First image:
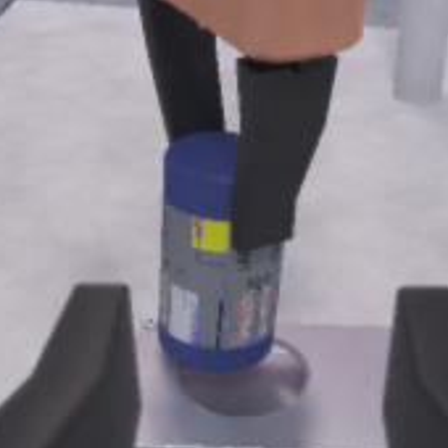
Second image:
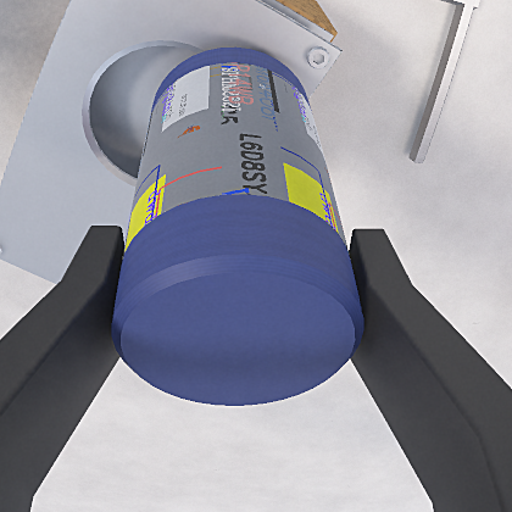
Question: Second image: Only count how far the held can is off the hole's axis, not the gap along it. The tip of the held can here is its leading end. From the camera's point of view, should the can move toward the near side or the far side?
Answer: Toward the far side.
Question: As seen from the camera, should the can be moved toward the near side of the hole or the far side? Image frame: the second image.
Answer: far
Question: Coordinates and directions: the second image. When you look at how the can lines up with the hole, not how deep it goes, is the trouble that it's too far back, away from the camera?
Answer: No
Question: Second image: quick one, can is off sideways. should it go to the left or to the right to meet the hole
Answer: to the left
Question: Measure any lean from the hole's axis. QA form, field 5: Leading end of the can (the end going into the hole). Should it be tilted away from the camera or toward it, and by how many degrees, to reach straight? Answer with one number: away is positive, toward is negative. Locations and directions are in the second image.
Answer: 5.9°
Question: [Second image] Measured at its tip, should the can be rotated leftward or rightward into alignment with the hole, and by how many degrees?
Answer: Rightward, 3.0°
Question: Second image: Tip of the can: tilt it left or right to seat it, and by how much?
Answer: Right by 3.0°
